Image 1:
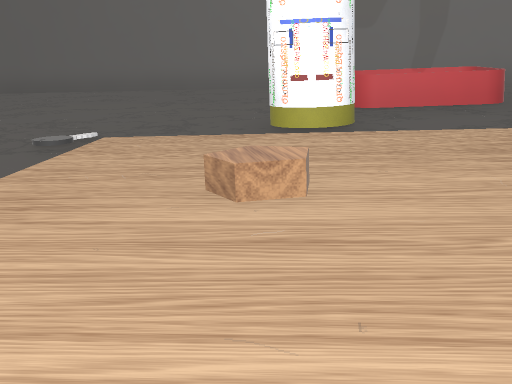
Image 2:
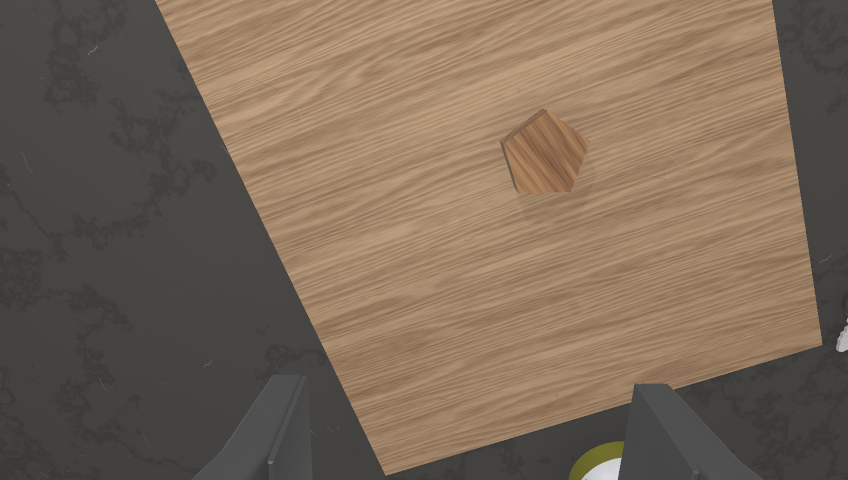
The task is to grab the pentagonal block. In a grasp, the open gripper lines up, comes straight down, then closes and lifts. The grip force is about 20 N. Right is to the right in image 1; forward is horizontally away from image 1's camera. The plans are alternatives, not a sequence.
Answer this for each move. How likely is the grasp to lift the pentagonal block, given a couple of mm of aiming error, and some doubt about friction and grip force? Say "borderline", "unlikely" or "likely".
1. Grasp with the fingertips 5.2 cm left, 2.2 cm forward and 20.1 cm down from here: likely
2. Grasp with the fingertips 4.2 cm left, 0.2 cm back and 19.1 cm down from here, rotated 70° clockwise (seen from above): borderline
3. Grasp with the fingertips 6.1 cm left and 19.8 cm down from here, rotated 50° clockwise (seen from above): likely
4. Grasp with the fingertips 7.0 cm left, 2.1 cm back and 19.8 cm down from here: unlikely
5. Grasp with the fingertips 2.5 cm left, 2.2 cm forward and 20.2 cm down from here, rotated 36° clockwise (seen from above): unlikely
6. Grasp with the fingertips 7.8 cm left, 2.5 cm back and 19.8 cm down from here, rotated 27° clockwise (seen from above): unlikely
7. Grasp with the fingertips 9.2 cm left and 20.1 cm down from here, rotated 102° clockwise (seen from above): unlikely
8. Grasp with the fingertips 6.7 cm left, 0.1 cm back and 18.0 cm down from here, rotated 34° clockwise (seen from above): unlikely
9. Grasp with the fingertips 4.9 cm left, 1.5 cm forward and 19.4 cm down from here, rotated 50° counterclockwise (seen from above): unlikely
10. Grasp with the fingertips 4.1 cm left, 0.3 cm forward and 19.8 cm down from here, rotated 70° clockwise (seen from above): likely
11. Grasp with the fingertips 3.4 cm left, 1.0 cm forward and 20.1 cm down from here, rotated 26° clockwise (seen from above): unlikely
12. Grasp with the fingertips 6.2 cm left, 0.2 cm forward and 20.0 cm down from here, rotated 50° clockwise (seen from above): likely
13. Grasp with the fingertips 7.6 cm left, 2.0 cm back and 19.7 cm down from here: unlikely
